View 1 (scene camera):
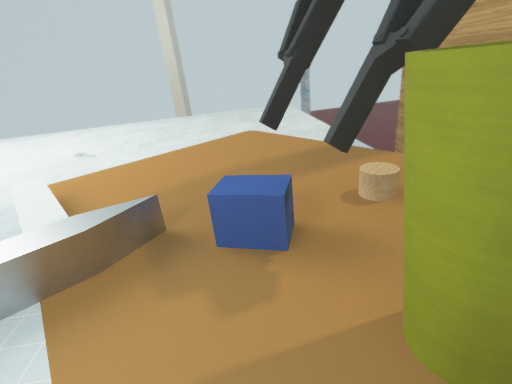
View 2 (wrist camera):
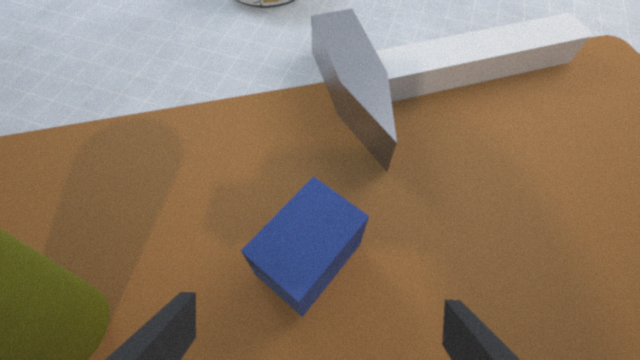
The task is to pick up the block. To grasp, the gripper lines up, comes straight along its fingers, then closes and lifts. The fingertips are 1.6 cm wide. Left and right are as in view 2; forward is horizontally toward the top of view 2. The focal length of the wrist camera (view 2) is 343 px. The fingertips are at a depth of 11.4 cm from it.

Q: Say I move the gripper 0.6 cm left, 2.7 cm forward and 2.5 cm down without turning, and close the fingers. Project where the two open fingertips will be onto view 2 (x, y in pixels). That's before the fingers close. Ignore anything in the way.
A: [210, 258] and [399, 264]

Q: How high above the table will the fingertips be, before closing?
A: 3.9 cm

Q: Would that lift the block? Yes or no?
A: No

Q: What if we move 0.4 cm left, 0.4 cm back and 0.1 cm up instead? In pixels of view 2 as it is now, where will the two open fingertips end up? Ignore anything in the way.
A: [180, 329] and [433, 336]
